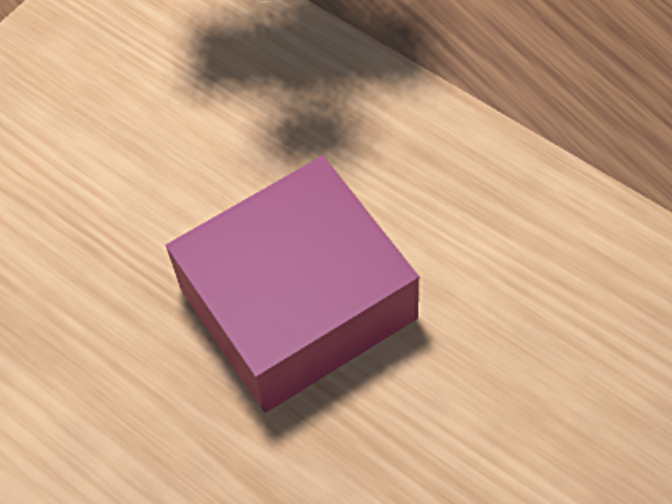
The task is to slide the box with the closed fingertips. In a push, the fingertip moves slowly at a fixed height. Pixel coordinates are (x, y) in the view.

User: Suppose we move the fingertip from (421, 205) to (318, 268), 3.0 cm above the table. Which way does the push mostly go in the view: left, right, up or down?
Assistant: left

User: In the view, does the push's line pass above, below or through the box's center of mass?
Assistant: Through it

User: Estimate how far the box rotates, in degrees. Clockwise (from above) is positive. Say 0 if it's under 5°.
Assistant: 0
